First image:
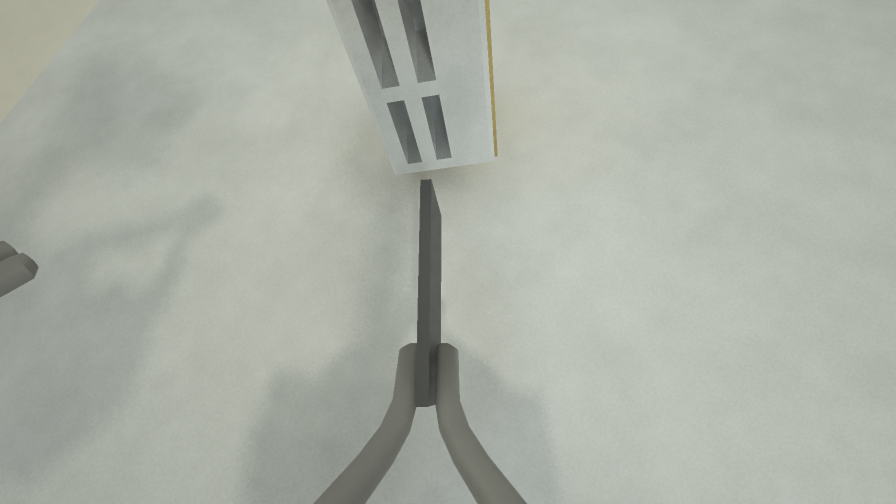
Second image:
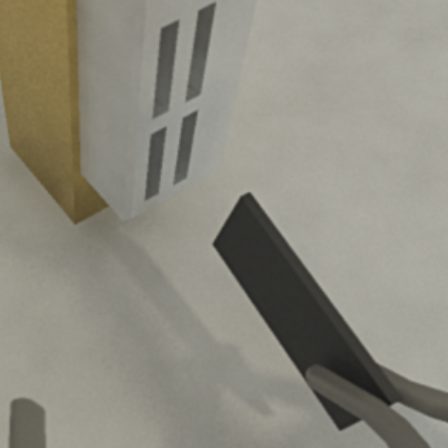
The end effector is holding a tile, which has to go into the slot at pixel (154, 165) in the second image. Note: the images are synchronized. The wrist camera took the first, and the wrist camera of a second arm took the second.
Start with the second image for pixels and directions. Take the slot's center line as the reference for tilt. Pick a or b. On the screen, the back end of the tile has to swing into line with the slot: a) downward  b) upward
b
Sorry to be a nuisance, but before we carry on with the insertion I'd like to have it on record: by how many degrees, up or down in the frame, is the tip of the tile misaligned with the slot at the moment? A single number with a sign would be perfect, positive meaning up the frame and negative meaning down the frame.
+9°
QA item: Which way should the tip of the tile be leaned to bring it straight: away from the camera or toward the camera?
The tip should be leaned 6° away from the camera.
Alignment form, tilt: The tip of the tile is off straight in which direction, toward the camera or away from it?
The tip is off straight by 6° toward the camera.
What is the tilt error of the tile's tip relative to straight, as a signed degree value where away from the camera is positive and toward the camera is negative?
-6°
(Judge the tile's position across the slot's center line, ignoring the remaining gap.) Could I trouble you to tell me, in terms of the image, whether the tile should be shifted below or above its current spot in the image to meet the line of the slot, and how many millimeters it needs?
Below, 4.1 mm
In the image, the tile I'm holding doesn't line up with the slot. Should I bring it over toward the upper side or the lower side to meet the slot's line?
lower
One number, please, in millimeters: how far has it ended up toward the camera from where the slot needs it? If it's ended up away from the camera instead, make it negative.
-6.5 mm
